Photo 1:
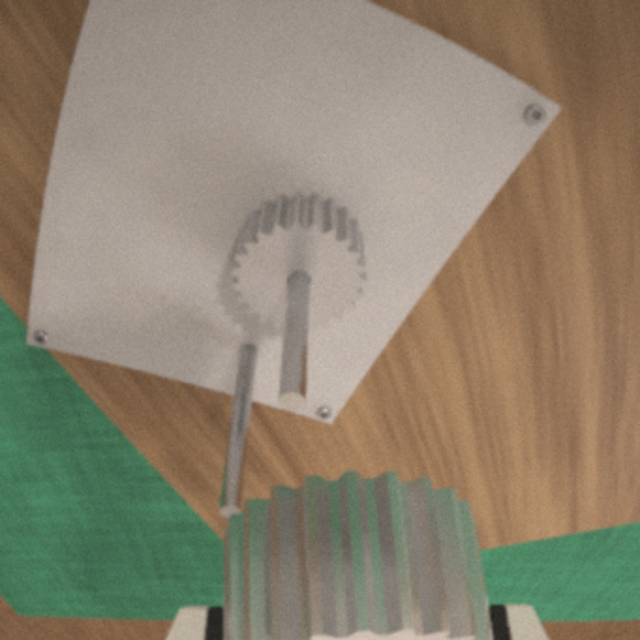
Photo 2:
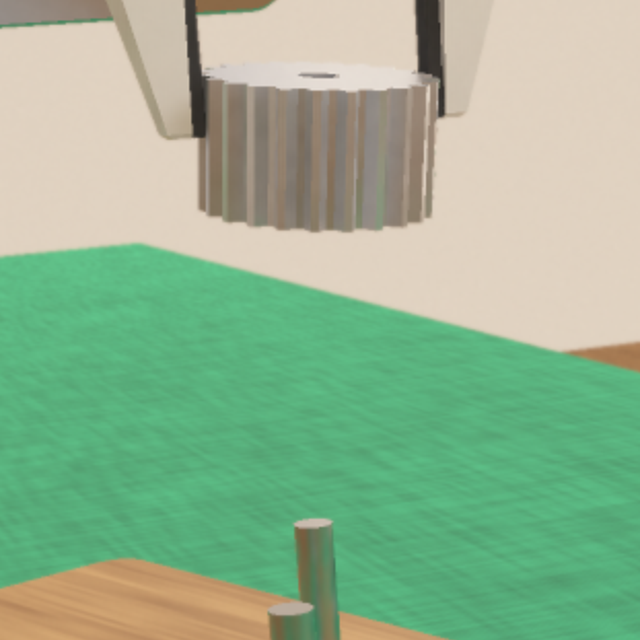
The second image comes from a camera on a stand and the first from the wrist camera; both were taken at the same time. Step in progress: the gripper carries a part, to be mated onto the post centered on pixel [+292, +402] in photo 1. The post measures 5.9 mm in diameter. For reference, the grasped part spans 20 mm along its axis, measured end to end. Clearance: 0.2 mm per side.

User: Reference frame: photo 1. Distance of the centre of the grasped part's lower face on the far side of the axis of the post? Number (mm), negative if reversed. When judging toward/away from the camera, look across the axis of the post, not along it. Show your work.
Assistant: Photo 1: leading end at (350, 534), post at (292, 402)
Photo 2: leading end at (315, 209), post at (313, 523)
Let g be the gap along the axis, d the offset away from photo 1's camera, and s the offset to the right in photo 1
s ≈ 10.2 mm
In photo 1 it looks 18.6 mm out along the axis: 0.71 g + 0.71 d - 0.04 s = 18.6
In photo 2 it looks 47.9 mm out along the axis: 0.97 g - 0.22 d + 0.08 s = 47.9
Solving: g = 44.5 mm, d = -17.7 mm
Answer: -17.7
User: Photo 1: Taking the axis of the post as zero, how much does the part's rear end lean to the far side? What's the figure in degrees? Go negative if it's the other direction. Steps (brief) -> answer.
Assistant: If it were straight, the part would be seen about 58° from end-on
It's seen about 65° from end-on
Its rear end leans 65 - 58 = 7° to the far side, so its leading end points to the near side
Answer: 7
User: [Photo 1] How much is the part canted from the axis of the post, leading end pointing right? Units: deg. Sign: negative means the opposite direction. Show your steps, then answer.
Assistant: Leading end at (350, 534)
10 mm back along its center line: (354, 599)
If it were straight, that would be at (351, 595)
The difference has a component of 3.6 px right
At about 7.21 px/mm, that's 3.6 / 7.21 = 0.5 mm
Its rear end leans asin(0.5 / 10) = 3° that way, so its leading end points left
Answer: -3
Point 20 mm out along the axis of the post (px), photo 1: (288, 475)
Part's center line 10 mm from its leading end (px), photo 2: (317, 142)
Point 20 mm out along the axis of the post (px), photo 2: (303, 391)
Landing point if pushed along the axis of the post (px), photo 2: (335, 492)
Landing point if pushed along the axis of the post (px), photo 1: (344, 338)
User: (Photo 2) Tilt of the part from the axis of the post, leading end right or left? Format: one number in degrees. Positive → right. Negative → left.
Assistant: -5
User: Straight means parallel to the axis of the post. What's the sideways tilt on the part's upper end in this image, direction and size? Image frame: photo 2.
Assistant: Right, 5°
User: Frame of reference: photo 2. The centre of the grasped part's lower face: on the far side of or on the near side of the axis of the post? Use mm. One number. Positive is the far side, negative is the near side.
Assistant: 20.1
